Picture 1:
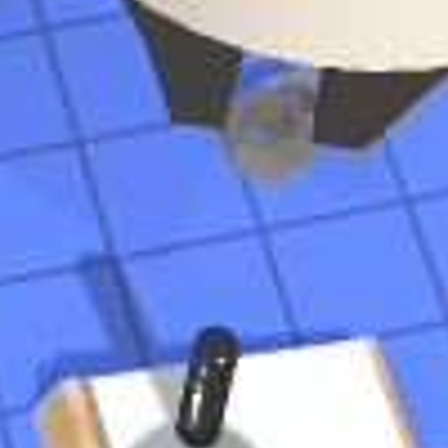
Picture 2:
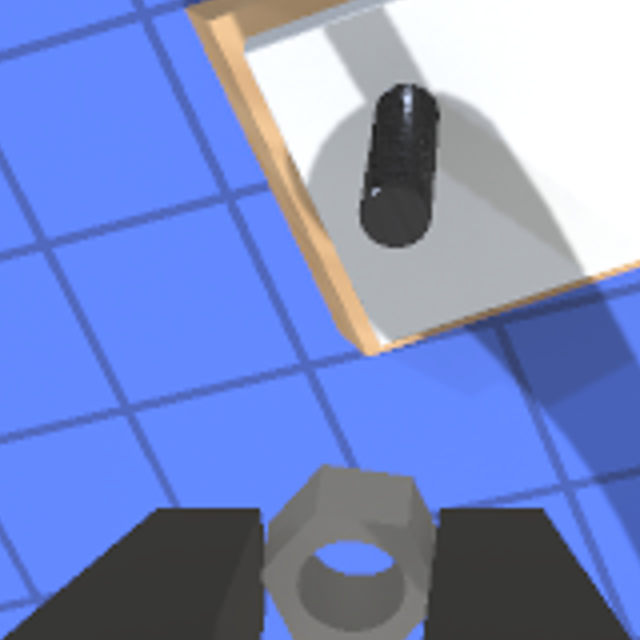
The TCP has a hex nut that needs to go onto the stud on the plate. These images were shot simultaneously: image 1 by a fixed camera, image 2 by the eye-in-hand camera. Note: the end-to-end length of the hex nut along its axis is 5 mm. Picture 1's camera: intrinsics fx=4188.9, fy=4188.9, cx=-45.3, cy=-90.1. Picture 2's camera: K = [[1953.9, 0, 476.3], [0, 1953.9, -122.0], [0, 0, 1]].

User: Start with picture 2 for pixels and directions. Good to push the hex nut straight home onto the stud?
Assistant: Yes. It's lined up and straight, so push it straight on.
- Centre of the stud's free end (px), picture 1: (217, 343)
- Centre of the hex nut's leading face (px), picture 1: (262, 147)
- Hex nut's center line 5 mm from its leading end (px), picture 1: (268, 121)
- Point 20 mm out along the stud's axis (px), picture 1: (240, 246)
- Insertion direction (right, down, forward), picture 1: [-0.09, 0.67, 0.74]
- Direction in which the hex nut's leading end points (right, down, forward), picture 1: [-0.09, 0.67, 0.74]
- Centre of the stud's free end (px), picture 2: (395, 218)
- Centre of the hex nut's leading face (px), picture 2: (358, 531)
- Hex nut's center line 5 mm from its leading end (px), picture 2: (351, 585)
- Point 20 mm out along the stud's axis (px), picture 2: (379, 357)
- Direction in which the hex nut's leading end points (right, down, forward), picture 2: [0.02, -0.33, 0.94]
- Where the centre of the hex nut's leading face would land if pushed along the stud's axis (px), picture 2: (394, 217)
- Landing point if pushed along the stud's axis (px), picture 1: (217, 342)
